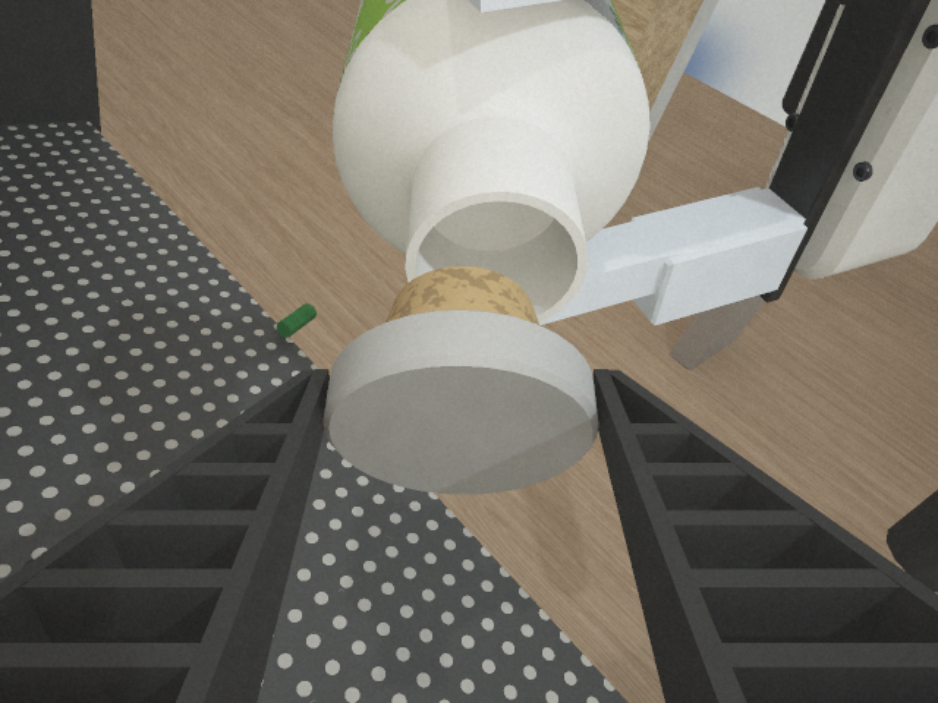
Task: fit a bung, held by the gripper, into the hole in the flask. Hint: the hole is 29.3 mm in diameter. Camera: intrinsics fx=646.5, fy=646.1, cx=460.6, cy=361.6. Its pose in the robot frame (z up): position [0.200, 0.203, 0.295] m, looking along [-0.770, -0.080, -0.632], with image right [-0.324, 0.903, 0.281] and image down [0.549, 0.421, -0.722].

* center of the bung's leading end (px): [462, 315]
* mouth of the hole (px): [496, 269]
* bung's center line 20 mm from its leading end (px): [460, 416]
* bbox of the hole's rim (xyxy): [416, 202, 577, 325]
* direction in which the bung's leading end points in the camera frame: [0.02, -0.81, 0.58]
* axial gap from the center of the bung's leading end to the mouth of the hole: 12 mm
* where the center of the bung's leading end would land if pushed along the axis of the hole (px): [462, 270]
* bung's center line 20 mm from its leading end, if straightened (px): [463, 409]
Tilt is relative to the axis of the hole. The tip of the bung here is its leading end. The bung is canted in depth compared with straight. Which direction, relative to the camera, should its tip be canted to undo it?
Away from the camera
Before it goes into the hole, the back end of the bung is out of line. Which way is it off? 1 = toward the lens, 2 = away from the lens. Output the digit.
2
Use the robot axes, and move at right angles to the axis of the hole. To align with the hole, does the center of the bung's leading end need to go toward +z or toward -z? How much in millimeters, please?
+z, 2 mm
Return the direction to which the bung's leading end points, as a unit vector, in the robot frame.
[-0.90, -0.37, 0.22]
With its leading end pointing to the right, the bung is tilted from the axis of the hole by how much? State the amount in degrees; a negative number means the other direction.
+1
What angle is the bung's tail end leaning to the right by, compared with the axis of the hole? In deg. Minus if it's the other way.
-1
